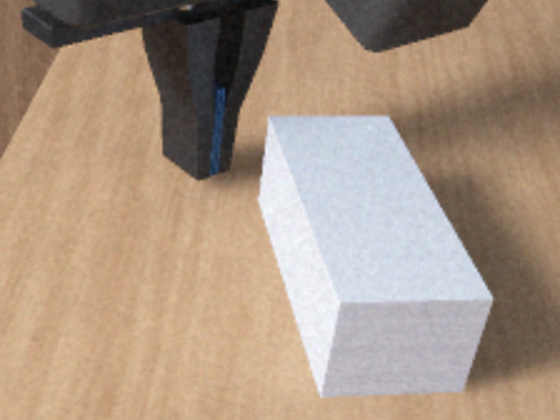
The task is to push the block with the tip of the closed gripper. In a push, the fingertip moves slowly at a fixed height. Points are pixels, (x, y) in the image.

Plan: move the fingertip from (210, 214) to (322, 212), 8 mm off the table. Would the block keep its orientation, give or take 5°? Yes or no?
No

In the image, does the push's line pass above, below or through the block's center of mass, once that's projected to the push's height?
Above it

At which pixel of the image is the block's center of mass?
(357, 242)

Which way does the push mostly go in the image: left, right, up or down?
right
